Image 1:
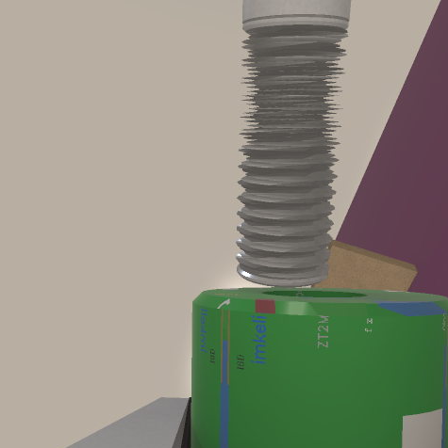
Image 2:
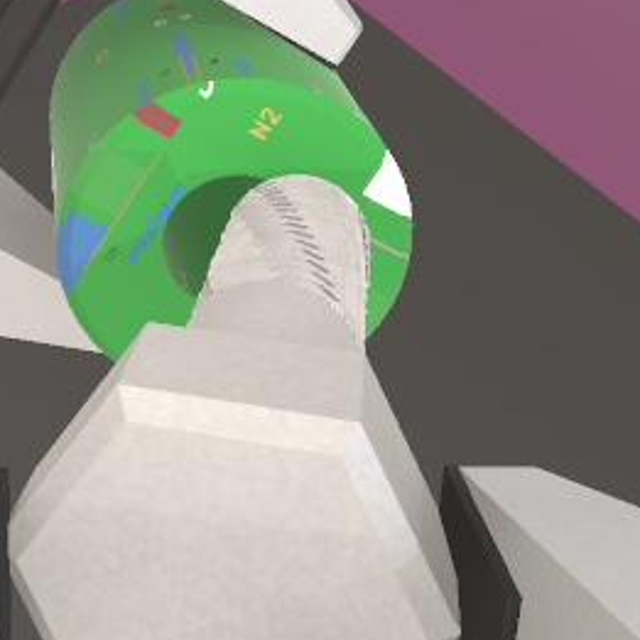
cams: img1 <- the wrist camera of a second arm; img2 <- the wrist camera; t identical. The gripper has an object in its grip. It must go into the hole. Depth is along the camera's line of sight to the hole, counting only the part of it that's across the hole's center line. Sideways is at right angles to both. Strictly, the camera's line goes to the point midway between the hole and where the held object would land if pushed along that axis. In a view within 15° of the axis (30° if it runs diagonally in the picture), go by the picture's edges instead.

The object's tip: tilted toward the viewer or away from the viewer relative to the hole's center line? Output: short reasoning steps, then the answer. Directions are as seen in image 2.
Tip at (298, 239)
50 mm back along its center line: (267, 371)
If it were straight, that would be at (382, 432)
The difference has a component of 84.6 px toward the viewer
At about 8.02 px/mm, that's 84.6 / 8.02 = 10.5 mm
Its tail end leans asin(10.5 / 50) = 12° that way, so its tip points away from the viewer
So: away
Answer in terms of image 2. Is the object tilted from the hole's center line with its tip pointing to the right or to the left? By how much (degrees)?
right, 10°
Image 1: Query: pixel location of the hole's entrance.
(313, 293)
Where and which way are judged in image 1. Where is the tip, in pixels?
(281, 273)
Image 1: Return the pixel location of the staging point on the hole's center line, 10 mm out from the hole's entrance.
(314, 243)
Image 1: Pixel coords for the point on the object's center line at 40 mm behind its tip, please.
(292, 72)
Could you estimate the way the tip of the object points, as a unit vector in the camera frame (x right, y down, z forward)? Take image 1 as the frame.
[0.00, 0.95, 0.32]
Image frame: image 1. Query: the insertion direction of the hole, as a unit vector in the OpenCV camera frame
[-0.01, 1.00, 0.04]
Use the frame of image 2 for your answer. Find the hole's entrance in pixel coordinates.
(234, 242)
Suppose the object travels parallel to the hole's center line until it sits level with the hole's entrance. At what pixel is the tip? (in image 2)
(293, 228)
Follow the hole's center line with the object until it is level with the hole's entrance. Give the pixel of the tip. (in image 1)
(281, 291)
